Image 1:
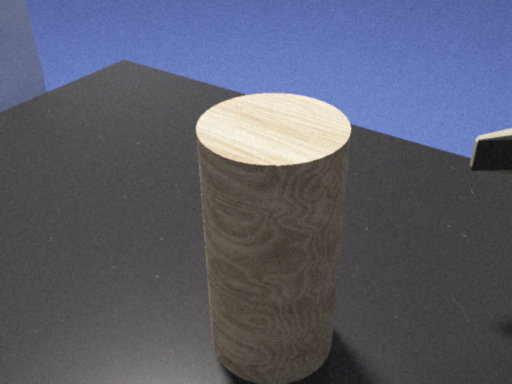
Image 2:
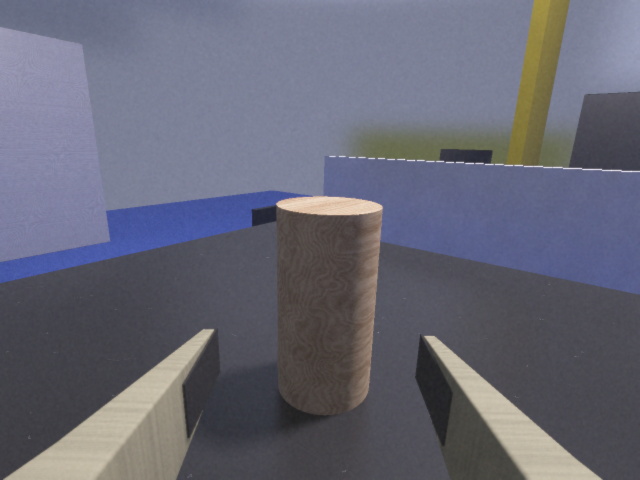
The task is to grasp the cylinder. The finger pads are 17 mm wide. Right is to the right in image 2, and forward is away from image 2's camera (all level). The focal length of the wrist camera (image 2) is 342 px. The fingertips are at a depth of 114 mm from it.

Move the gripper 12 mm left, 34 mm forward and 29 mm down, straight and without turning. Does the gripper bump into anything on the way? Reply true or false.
false

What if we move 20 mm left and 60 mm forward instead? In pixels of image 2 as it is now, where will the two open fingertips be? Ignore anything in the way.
[213, 280] and [345, 284]
